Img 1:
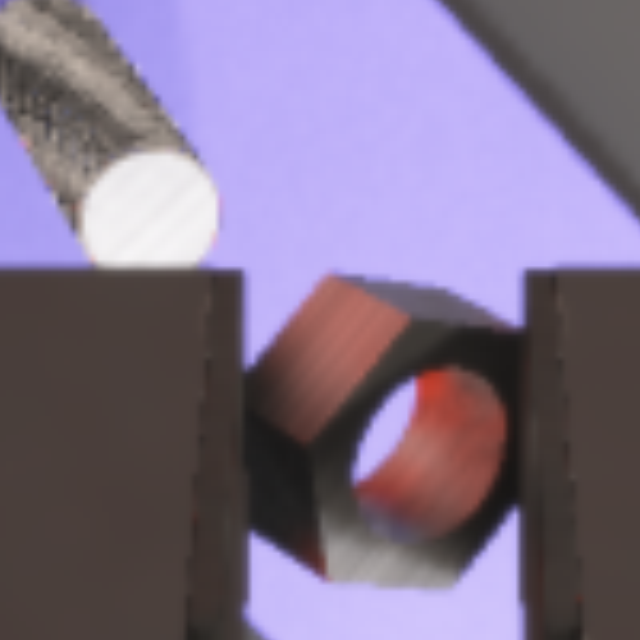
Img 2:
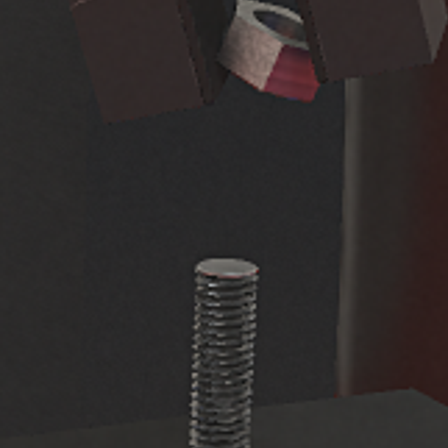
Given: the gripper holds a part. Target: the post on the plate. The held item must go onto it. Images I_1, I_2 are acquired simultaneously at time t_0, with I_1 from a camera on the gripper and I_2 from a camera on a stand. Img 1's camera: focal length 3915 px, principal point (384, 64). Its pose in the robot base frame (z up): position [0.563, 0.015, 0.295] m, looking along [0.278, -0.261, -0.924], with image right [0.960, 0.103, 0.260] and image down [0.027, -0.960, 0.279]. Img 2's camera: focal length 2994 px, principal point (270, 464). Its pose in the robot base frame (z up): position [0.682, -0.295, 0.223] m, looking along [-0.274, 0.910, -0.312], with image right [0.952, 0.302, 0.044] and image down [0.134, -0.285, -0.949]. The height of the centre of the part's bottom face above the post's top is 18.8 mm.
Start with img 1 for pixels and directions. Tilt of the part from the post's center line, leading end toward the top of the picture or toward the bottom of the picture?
up
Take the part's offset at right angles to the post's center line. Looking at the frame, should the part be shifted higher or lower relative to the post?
Higher
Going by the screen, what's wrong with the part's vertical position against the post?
It's low
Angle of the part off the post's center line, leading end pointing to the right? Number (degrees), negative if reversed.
-22
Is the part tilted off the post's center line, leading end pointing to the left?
yes
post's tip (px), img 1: (151, 218)
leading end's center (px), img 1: (343, 405)
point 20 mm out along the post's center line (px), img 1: (269, 400)
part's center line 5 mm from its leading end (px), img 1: (429, 456)
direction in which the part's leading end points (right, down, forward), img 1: [-0.60, -0.28, 0.75]
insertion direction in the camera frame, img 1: [-0.26, -0.28, 0.92]
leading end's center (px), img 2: (263, 74)
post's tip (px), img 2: (226, 265)
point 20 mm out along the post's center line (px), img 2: (235, 57)
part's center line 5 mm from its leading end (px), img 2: (284, 26)
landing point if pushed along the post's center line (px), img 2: (255, 271)
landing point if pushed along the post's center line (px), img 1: (224, 235)
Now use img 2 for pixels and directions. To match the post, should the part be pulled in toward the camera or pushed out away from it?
Pushed out
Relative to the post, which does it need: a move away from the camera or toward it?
away
